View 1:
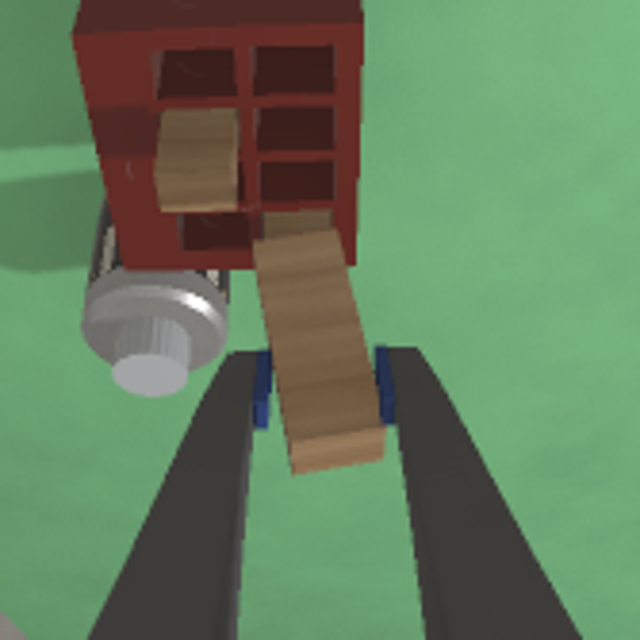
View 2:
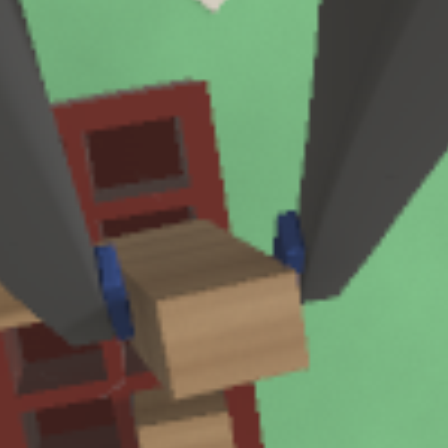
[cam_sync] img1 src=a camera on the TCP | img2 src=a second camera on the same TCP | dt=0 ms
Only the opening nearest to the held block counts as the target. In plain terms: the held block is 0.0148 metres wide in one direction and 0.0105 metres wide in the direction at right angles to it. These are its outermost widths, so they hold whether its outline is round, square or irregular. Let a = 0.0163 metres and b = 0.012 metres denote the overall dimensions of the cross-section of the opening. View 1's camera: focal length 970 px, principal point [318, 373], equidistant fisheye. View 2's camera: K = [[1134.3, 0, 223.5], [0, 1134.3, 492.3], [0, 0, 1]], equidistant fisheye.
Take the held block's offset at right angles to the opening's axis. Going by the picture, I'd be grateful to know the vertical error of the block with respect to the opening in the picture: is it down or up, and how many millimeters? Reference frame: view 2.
Up, 3.2 mm
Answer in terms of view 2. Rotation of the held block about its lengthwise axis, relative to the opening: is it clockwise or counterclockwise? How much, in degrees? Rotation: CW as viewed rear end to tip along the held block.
counterclockwise, 0.8°
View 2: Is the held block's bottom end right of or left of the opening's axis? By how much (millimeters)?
left, 0.5 mm
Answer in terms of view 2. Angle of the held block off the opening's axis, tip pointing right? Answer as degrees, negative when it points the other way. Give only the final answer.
-9.2
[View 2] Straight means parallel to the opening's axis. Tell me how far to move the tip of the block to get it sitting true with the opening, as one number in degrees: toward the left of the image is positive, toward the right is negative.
-9.2°
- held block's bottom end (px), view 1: [295, 254]
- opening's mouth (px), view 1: [295, 129]
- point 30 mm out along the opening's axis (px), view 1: [295, 236]
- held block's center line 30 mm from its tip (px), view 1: [326, 398]
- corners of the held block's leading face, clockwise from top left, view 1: [252, 241], [336, 228], [337, 266], [256, 279]
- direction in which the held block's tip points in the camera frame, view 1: [-0.18, -0.83, 0.54]
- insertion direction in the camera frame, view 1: [-0.02, -0.82, 0.57]
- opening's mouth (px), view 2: [151, 248]
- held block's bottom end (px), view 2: [157, 267]
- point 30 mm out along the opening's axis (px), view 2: [158, 281]
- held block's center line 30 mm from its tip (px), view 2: [211, 314]
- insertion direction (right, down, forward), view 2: [-0.10, -0.36, 0.93]
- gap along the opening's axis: 37.2 mm
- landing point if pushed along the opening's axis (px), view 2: [148, 229]
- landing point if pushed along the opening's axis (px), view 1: [294, 116]
